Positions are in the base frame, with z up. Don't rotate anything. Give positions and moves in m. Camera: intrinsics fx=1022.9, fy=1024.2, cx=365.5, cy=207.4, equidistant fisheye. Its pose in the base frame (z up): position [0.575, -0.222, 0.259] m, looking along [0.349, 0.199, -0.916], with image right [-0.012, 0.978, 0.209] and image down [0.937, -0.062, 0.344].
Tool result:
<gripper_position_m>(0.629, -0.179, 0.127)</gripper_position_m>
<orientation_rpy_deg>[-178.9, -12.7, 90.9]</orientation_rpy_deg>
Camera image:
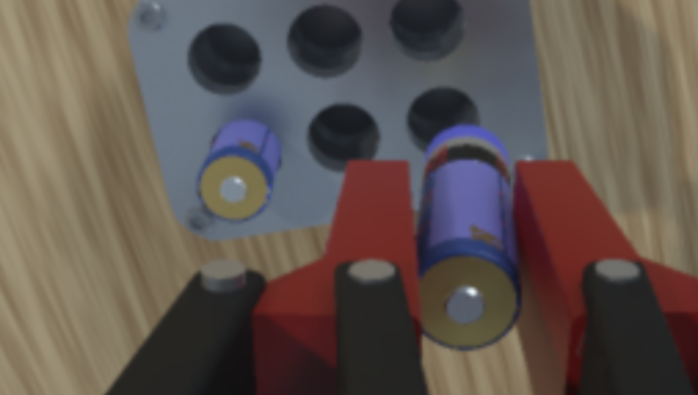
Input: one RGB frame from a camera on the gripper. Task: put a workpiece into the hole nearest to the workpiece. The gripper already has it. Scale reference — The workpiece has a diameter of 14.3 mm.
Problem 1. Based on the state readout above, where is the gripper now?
(0.629, -0.179, 0.127)
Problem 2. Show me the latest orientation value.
[-178.9, -12.7, 90.9]
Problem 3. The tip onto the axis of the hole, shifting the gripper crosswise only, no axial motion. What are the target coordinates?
(0.633, -0.181, 0.126)
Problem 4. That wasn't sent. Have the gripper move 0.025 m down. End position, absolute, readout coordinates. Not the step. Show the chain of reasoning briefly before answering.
Now at (0.629, -0.179, 0.127)
Move by (0.000, 0.000, -0.025)
x: 0.629 + 0.000 = 0.629
y: -0.179 + 0.000 = -0.179
z: 0.127 - 0.025 = 0.102
Final answer: (0.629, -0.179, 0.102)
